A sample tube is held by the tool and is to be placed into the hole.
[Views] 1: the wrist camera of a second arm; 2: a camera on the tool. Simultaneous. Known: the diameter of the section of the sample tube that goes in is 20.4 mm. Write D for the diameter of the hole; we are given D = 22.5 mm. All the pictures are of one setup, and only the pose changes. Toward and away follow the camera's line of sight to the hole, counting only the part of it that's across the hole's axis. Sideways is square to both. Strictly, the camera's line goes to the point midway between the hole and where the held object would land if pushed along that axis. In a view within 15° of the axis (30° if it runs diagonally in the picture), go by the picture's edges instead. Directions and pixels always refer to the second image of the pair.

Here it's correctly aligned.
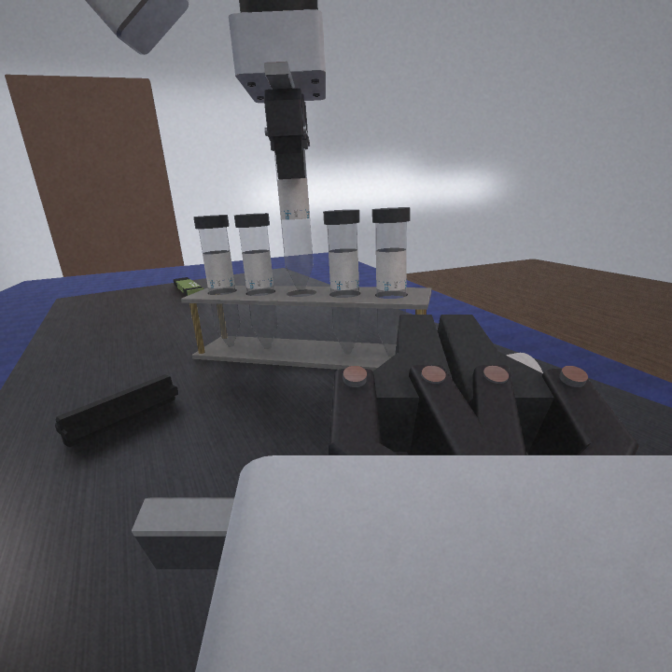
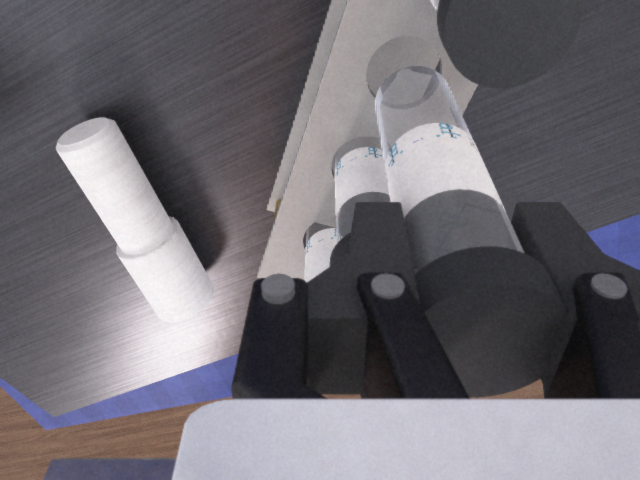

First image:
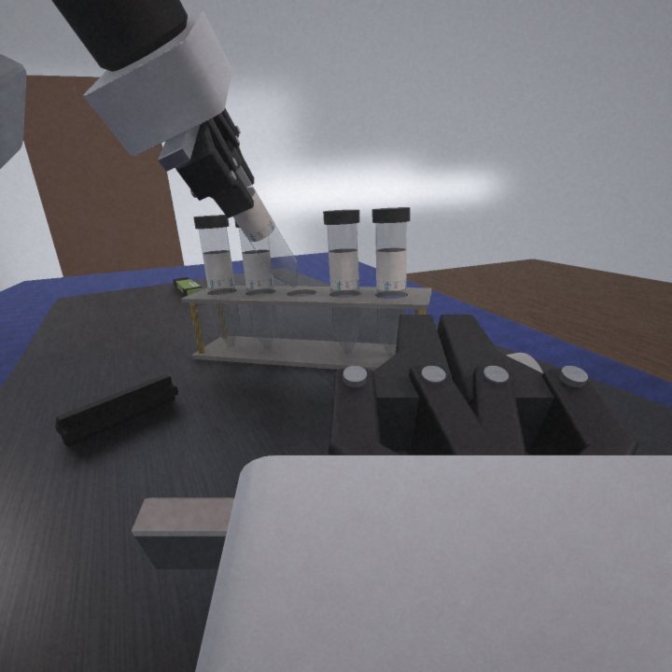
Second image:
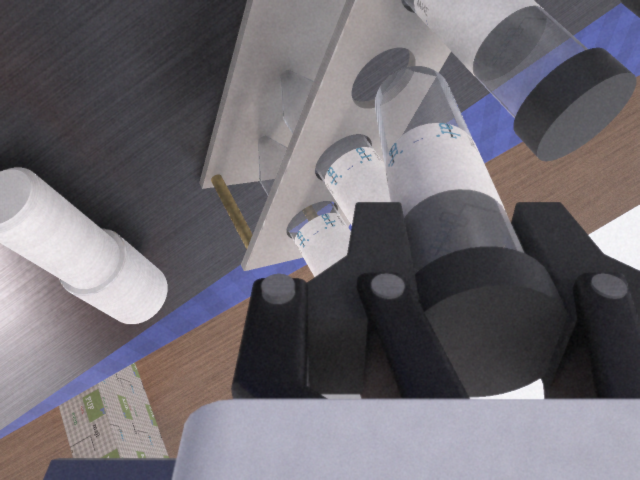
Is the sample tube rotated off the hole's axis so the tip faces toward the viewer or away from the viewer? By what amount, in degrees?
away, 34 degrees
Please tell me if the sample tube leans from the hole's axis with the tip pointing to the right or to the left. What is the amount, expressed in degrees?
right, 9 degrees
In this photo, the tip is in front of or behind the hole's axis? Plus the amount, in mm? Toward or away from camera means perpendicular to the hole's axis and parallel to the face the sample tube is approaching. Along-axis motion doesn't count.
in front, 1.6 mm
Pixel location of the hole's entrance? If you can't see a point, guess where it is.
(383, 79)
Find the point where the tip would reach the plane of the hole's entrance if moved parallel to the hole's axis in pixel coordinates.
(395, 65)

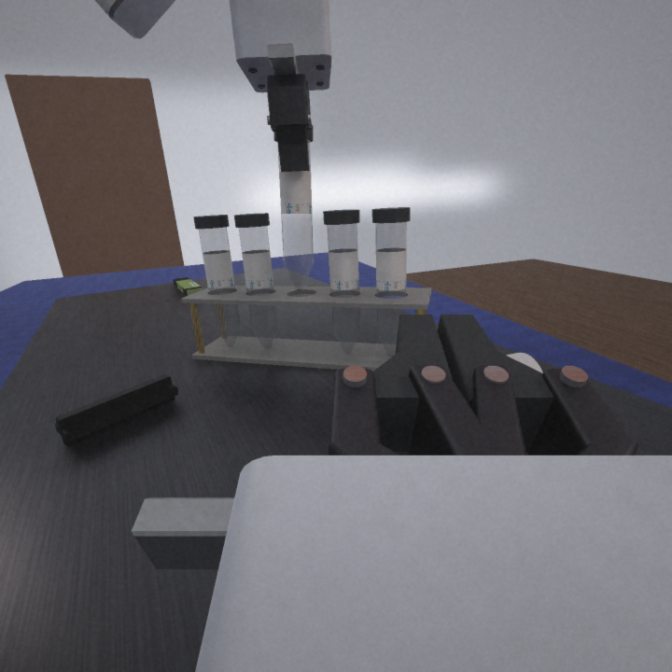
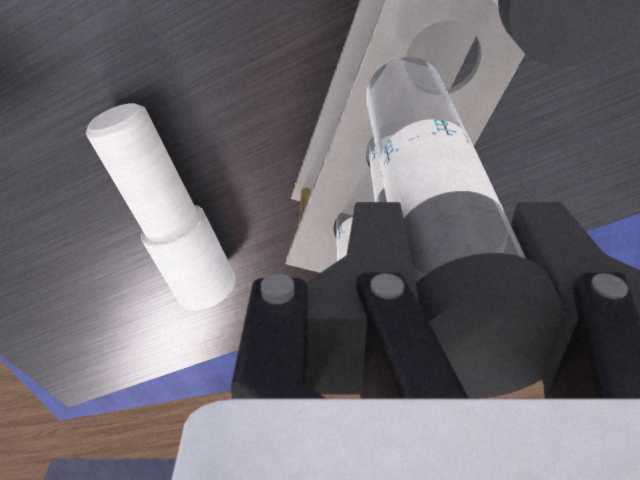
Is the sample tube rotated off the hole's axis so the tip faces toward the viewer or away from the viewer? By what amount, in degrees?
toward, 3 degrees
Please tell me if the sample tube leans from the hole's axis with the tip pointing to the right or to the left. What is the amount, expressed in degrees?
left, 1 degree
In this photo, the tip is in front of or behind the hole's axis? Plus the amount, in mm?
in front, 6.7 mm
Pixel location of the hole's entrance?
(443, 59)
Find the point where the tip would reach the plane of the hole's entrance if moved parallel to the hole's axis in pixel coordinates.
(392, 58)

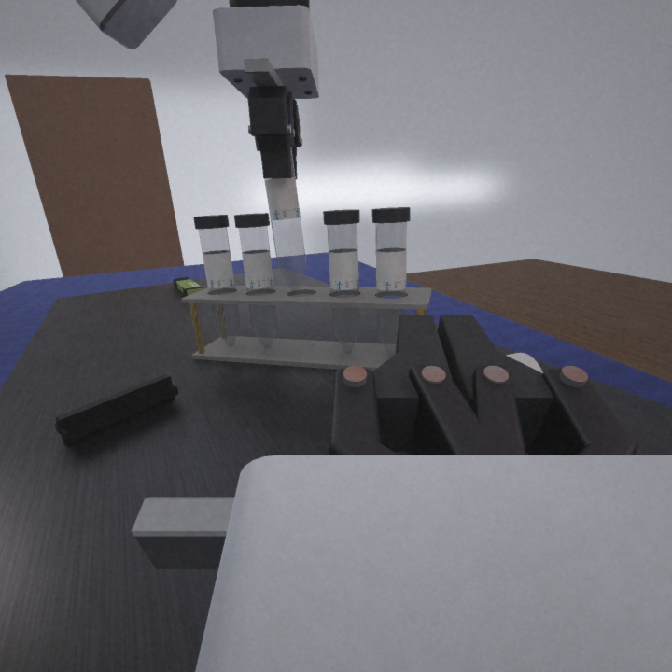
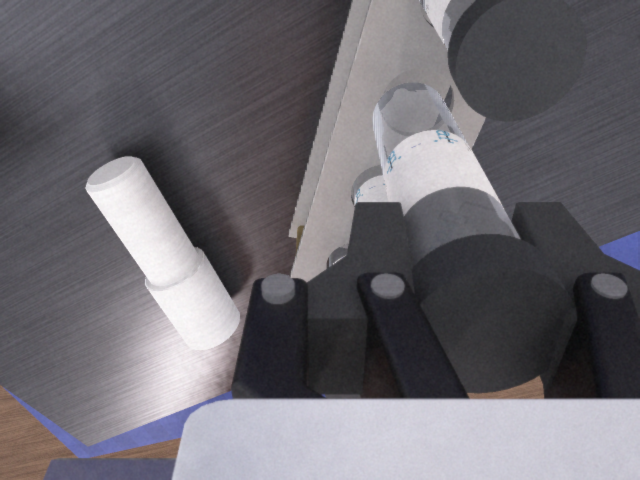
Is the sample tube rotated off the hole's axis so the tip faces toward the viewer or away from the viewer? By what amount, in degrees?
away, 3 degrees
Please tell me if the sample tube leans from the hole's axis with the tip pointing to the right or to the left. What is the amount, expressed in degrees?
left, 1 degree
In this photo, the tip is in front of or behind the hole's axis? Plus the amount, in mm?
in front, 5.2 mm
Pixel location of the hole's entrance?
(417, 103)
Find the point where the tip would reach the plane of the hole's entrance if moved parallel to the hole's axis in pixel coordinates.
(400, 93)

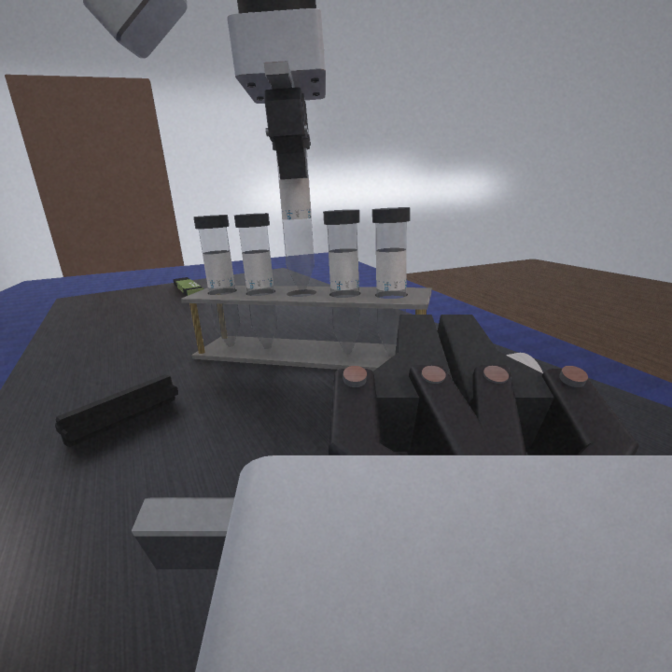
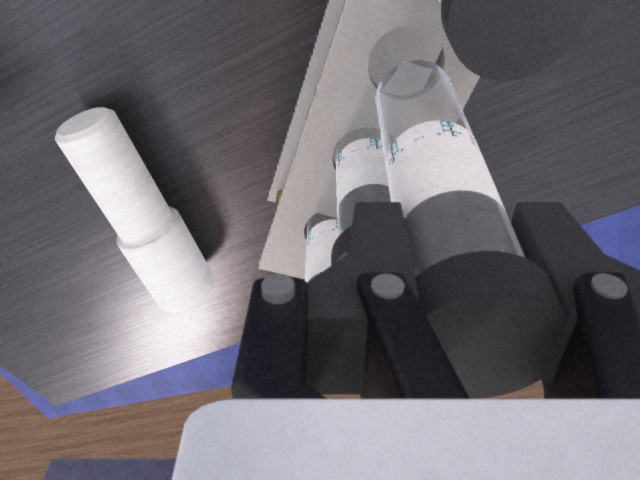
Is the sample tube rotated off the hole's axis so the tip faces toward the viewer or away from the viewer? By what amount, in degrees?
0 degrees
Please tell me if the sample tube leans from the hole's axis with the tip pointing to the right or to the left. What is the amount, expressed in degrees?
0 degrees
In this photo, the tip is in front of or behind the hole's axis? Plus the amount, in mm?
behind, 0.6 mm
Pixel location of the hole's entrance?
(406, 64)
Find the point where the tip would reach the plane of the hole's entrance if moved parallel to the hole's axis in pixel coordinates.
(405, 66)
